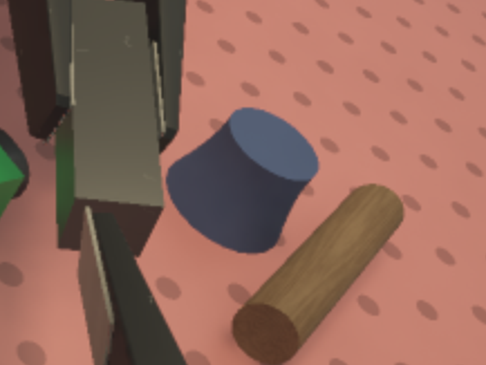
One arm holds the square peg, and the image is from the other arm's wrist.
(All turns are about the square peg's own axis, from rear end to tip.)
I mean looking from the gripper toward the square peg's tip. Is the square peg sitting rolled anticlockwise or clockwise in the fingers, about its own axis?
Clockwise
